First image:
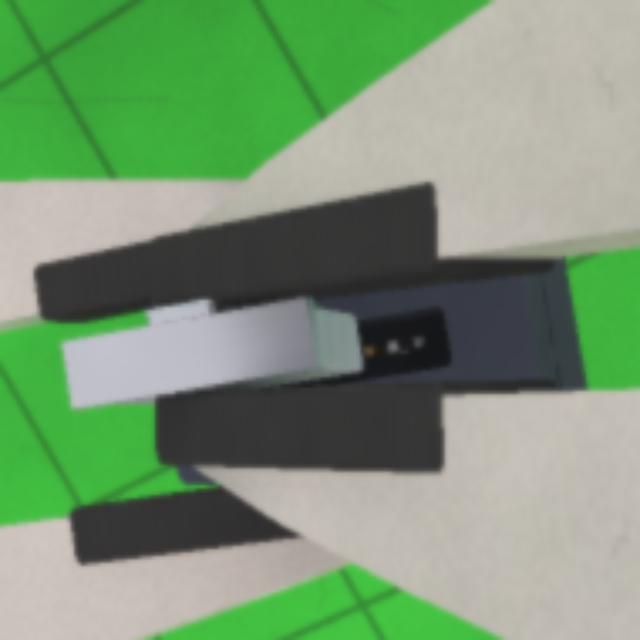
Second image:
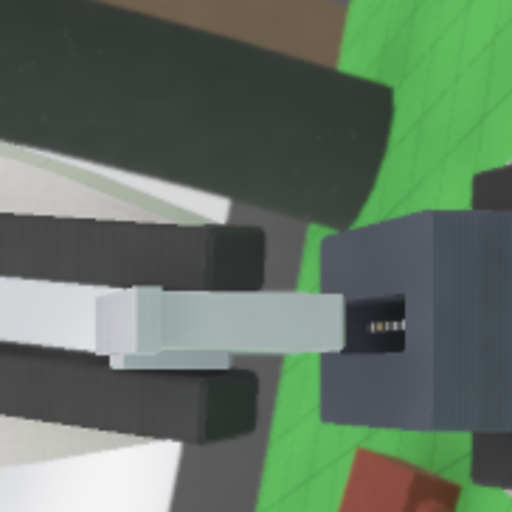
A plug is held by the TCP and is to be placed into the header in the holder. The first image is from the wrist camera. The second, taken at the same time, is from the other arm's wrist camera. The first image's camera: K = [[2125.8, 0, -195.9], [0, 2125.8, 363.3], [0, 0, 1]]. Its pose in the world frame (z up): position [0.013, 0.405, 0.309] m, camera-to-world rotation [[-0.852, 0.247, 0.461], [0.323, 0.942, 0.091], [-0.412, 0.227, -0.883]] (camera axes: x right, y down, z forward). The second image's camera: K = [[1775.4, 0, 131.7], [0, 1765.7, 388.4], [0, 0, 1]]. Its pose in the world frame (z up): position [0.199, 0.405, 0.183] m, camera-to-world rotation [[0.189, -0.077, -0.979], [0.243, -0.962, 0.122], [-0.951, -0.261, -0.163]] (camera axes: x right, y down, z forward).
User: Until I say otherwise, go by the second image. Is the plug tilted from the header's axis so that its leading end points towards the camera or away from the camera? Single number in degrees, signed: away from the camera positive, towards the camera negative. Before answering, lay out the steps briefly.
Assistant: If it were straight, the plug would be seen about 73° from end-on
It's seen about 73° from end-on
Its tail end leans 73 - 73 = 0°
Answer: 0
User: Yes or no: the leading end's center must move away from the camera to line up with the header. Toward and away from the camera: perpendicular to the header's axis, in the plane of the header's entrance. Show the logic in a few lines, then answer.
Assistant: The second image: leading end at (314, 325), header at (370, 325)
The first image: leading end at (253, 360), header at (339, 354)
Let g be the gap along the axis, d the offset away from the second image's camera, and s the offset downward in the second image
s ≈ 0.0 mm
In the second image it looks 4.6 mm out along the axis: 0.95 g + 0.32 d = 4.6
In the first image it looks 6.5 mm out along the axis: 0.26 g - 0.94 d + 0.24 s = 6.5
Solving: g = 6.6 mm, d = -5.1 mm
Answer: yes
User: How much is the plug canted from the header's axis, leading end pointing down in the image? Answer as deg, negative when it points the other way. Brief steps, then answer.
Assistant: Leading end at (314, 325)
10 mm back along its center line: (195, 324)
If it were straight, that would be at (195, 324)
The difference has a component of 0.1 px up in the image
At about 12.29 px/mm, that's 0.1 / 12.29 = 0.0 mm
Its tail end leans asin(0.0 / 10) = 0° that way
Answer: 0
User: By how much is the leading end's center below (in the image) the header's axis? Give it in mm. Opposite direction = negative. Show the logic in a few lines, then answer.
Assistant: Leading end at (314, 325), header at (370, 325)
Gap along the axis ≈ 6.6 mm
Pushed straight in, it lands at (390, 326)
Its miss has a component of 0.1 px down in the image
Scale that way ≈ 11.82 px/mm
Offset = 0.1 / 11.82 = 0.0 mm
Answer: 0.0
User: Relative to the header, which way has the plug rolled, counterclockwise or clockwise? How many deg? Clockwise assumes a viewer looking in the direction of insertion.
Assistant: 0°
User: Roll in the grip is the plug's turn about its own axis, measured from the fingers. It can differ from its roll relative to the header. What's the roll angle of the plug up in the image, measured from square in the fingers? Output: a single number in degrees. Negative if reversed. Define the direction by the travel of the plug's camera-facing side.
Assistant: 8
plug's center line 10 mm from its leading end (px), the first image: (214, 357)
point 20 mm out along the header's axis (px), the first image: (267, 346)
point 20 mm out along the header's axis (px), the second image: (141, 323)
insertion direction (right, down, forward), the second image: [0.98, 0.00, 0.19]
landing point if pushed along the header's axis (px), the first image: (277, 362)
